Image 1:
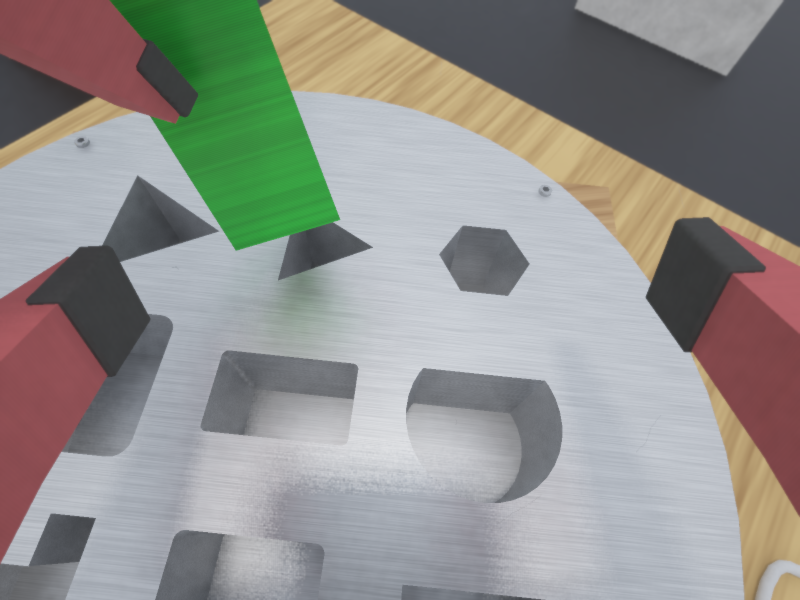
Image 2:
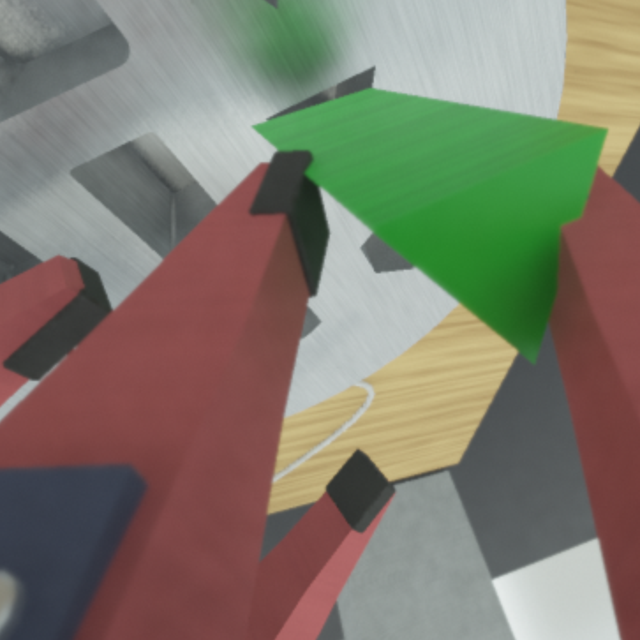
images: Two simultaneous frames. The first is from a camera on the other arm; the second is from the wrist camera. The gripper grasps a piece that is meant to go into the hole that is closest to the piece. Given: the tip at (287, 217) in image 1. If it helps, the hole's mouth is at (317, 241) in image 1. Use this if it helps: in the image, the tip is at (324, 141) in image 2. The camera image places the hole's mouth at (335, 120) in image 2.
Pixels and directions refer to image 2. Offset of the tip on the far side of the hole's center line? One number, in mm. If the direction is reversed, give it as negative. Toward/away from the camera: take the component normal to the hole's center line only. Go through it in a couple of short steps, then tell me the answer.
Image 2: tip at (324, 141), hole at (335, 120)
Image 1: tip at (287, 217), hole at (317, 241)
Let g be the gap along the axis, d the offset away from image 2's camera, and s the offset to the right in image 2
s ≈ -4.9 mm
In image 2 it looks 3.5 mm out along the axis: 0.49 g + 0.87 d + 0.03 s = 3.5
In image 1 it looks 8.3 mm out along the axis: 0.59 g - 0.31 d + 0.74 s = 8.3
Solving: g = 17.3 mm, d = -5.6 mm
Answer: -5.6
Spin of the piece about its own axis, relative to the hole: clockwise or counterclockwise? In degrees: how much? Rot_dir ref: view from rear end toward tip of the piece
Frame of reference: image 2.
12 degrees clockwise
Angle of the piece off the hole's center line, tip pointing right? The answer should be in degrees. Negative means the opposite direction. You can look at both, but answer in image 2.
-12
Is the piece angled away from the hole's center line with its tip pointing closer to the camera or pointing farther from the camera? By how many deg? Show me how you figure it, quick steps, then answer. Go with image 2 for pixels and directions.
Tip at (324, 141)
50 mm back along its center line: (409, 188)
If it were straight, that would be at (384, 281)
The difference has a component of 60.7 px closer to the camera
At about 4.25 px/mm, that's 60.7 / 4.25 = 14.3 mm
Its rear end leans asin(14.3 / 50) = 17° that way, so its tip points farther from the camera
Answer: 17 degrees farther
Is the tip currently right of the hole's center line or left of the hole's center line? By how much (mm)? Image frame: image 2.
4.9 mm left
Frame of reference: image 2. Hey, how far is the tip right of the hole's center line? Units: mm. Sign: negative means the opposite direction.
-4.9
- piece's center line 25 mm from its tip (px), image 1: (249, 138)
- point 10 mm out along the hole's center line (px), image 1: (313, 222)
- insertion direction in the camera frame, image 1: [-0.05, 0.47, 0.88]
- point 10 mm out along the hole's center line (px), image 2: (344, 137)
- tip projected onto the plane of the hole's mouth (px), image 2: (311, 110)
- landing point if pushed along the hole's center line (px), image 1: (296, 250)
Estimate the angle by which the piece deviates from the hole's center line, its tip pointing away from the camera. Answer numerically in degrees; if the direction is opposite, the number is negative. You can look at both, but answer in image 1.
-18
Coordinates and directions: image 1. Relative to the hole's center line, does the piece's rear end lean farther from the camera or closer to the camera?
farther
